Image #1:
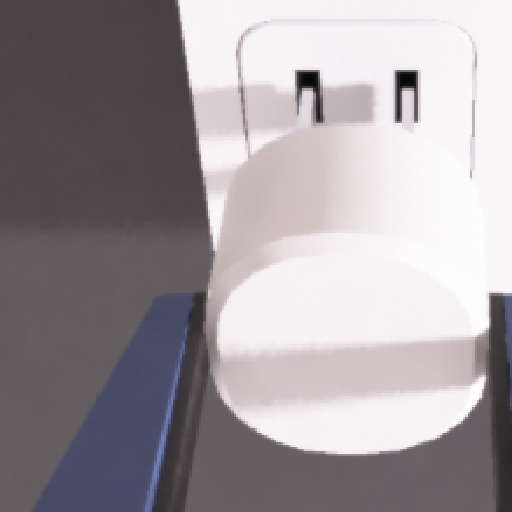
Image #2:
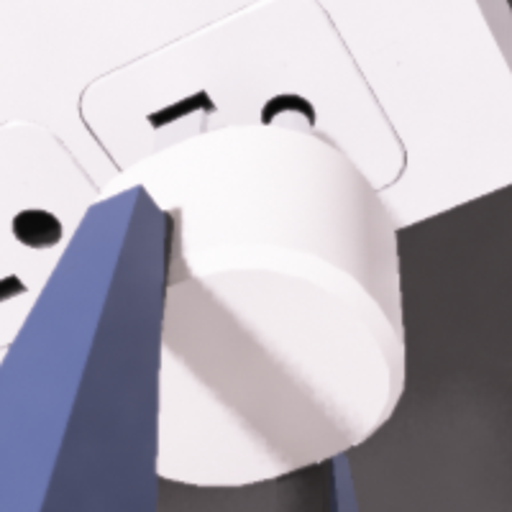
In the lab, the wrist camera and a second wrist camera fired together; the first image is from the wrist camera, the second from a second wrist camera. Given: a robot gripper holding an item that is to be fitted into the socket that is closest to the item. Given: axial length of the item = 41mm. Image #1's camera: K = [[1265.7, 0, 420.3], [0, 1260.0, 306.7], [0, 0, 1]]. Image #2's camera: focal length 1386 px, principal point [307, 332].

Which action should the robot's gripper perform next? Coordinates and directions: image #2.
It's lined up and straight, so push it straight in.
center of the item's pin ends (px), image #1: [360, 142]
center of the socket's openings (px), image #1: [359, 130]
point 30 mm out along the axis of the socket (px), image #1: [349, 278]
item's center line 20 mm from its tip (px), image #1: [354, 238]
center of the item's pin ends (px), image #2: [246, 144]
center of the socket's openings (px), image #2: [245, 136]
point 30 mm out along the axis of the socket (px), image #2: [236, 298]
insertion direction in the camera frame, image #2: [0.00, -0.67, 0.74]
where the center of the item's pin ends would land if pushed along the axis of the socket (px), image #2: [247, 133]
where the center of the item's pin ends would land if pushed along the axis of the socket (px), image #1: [360, 132]
